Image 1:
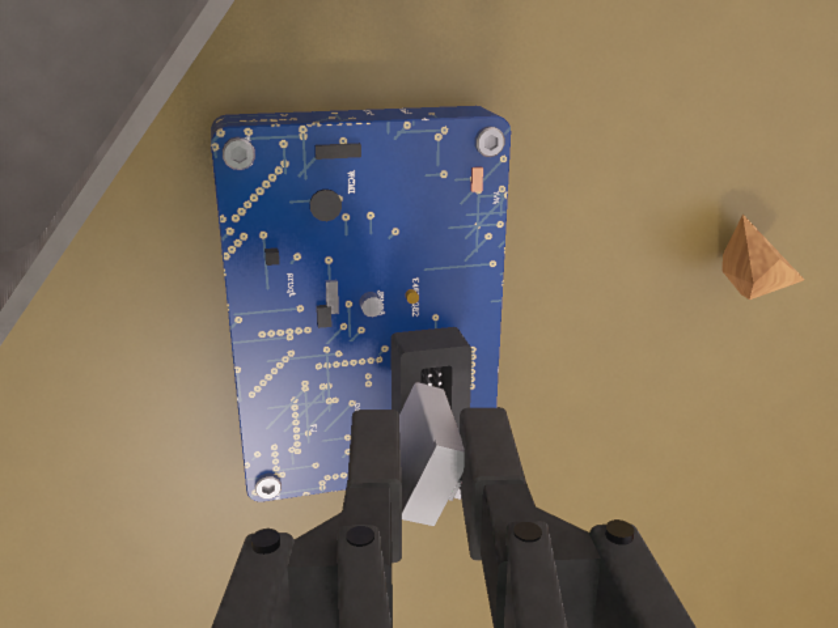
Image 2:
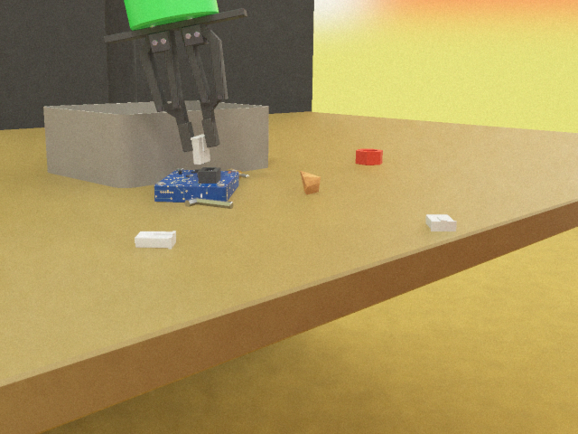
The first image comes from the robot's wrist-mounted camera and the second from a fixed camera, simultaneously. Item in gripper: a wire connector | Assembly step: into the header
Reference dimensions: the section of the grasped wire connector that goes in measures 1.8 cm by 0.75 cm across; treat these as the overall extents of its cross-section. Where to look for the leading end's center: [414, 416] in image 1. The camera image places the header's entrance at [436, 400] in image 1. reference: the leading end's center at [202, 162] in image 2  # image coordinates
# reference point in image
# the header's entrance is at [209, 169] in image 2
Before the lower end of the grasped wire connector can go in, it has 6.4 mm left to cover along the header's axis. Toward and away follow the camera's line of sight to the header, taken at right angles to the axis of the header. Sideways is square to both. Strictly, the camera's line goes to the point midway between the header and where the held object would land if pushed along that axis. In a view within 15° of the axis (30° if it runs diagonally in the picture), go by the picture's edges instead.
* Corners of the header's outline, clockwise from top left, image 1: [420, 369], [452, 365], [450, 431], [420, 435]
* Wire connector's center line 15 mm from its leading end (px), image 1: [426, 456]
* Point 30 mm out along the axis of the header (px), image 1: [473, 471]
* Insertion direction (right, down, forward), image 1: [-0.24, -0.40, 0.89]
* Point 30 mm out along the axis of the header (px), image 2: [209, 137]
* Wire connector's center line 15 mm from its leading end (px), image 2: [200, 146]
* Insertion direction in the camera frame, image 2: [-0.01, 0.98, 0.22]
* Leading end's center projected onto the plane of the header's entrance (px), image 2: [202, 169]
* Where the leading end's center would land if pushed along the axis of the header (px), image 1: [408, 402]

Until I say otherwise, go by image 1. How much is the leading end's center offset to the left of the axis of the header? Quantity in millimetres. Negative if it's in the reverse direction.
6.2

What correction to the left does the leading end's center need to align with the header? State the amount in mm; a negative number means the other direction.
-6.2

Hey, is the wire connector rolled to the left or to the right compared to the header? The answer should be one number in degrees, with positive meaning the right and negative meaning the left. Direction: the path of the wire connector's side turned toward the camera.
22

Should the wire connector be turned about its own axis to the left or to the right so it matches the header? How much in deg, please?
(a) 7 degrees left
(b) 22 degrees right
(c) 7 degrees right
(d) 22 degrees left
d

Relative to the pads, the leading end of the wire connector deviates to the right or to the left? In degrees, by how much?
8 degrees left

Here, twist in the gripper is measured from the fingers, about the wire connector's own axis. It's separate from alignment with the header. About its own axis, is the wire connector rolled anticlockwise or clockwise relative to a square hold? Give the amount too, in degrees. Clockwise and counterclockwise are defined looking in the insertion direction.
23 degrees clockwise

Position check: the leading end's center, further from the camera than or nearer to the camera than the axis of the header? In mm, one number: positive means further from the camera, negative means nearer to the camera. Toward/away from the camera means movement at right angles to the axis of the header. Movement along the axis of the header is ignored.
-3.0

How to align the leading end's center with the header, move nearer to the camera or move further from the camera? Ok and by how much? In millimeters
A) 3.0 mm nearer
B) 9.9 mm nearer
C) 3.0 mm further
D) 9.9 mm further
C

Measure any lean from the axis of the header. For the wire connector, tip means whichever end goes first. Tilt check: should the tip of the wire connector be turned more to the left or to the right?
left

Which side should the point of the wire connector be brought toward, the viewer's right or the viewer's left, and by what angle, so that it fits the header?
The viewer's left, 5°

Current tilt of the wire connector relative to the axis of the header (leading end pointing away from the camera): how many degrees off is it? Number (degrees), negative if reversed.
-2

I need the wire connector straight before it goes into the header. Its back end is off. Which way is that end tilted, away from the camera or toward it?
Away from the camera.
